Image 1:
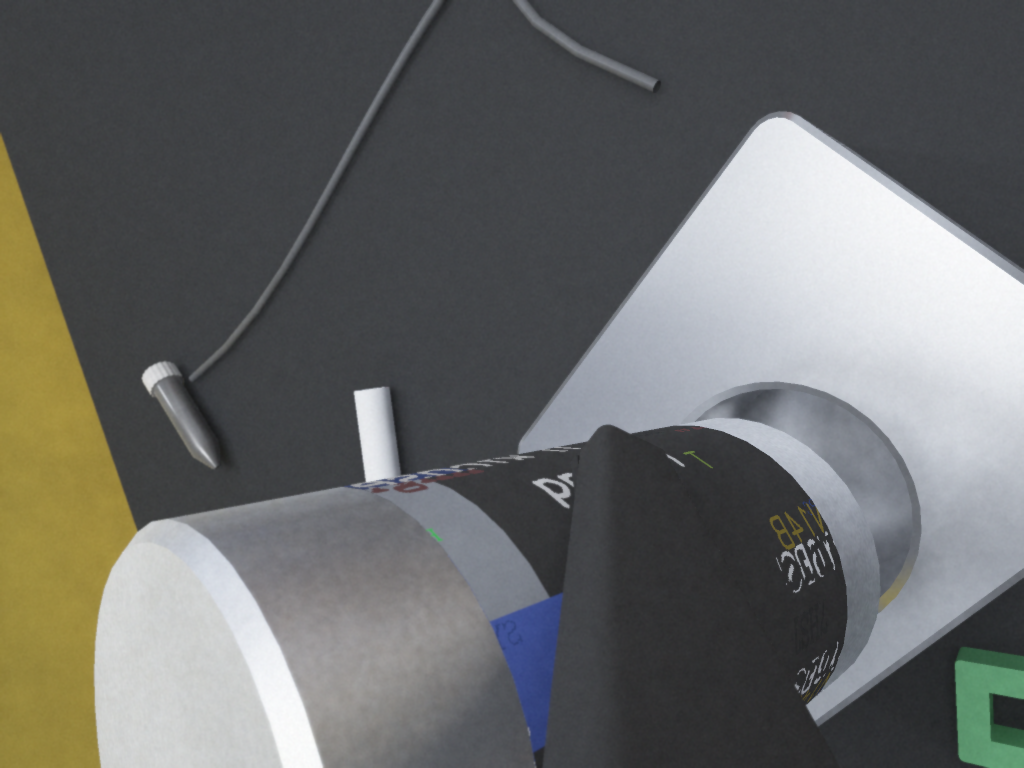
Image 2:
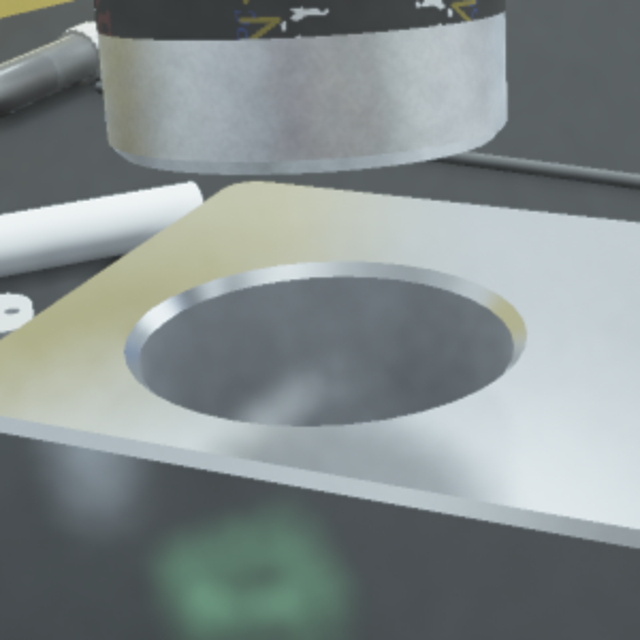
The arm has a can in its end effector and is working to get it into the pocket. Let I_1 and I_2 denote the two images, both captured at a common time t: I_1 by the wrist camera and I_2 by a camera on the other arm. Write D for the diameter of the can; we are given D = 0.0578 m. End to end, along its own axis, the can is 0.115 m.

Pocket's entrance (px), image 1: (775, 509)
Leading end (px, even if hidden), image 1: (738, 553)
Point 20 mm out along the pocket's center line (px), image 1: (747, 530)
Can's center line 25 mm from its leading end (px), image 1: (672, 583)
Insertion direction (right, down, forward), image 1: [0.60, -0.11, 0.79]
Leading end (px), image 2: (308, 142)
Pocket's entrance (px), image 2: (325, 335)
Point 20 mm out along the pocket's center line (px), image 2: (319, 213)
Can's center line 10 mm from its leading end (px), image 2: (304, 71)
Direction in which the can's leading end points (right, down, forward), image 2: [0.05, 0.93, 0.36]
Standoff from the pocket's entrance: 31.8 mm
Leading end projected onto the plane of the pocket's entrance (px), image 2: (319, 341)
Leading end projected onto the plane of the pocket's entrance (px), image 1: (783, 516)
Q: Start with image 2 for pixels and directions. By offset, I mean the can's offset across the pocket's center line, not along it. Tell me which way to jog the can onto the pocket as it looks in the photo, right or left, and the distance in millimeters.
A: Right, 1.0 millimeters
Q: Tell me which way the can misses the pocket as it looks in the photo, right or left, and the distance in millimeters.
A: Left, 1.0 millimeters
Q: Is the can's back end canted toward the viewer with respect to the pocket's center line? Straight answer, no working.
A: No
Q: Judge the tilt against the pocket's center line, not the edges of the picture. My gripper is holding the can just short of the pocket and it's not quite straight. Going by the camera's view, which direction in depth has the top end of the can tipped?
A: Away from the camera
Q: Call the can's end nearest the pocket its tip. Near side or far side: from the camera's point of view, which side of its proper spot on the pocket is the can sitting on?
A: Near side
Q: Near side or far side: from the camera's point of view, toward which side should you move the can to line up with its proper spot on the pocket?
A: Far side
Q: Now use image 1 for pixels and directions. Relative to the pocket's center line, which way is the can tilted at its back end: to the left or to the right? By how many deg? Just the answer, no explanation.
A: 9° left
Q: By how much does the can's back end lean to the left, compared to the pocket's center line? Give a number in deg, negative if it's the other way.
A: +9
